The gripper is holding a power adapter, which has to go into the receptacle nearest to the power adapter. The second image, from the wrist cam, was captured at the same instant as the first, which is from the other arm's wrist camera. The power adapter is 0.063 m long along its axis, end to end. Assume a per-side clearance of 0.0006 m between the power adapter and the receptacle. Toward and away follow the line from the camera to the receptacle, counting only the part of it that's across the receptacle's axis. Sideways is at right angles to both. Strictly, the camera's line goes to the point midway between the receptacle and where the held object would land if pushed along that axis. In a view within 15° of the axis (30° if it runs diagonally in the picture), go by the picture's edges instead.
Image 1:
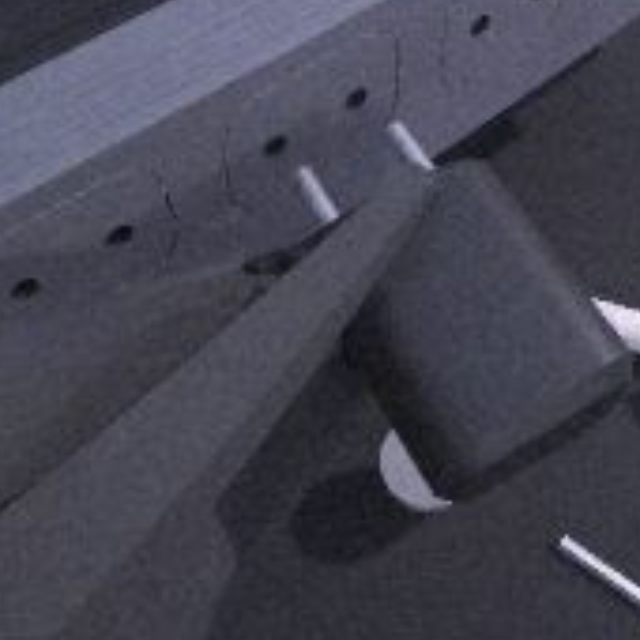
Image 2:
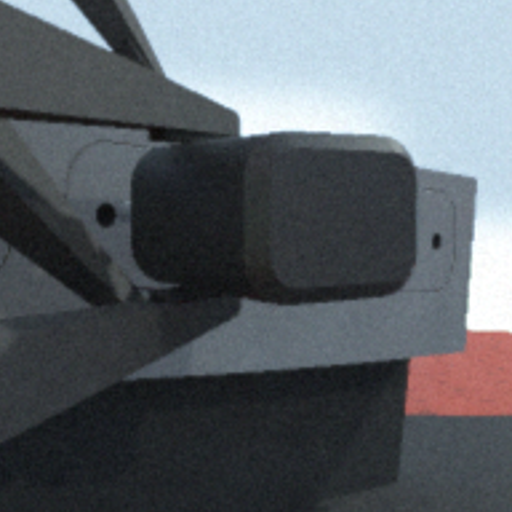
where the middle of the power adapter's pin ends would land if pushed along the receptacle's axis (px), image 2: [140, 211]
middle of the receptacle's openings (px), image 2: [141, 218]
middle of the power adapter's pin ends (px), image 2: [165, 212]
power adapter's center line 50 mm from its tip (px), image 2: [298, 216]
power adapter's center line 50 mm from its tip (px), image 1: [497, 375]
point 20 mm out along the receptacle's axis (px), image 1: [383, 191]
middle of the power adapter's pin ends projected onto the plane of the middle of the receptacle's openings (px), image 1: [314, 119]
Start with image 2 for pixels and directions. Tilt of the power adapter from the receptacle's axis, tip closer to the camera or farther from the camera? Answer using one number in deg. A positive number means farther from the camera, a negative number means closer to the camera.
10
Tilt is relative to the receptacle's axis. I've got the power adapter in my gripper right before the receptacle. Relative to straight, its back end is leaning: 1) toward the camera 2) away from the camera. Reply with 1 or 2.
1
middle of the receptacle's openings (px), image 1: [316, 123]
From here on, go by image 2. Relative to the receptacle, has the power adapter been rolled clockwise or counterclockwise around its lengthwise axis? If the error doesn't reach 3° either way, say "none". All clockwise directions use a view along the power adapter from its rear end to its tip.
counterclockwise
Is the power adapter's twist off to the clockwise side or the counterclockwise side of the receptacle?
counterclockwise
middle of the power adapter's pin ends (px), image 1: [345, 151]
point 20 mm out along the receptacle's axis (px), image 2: [195, 221]
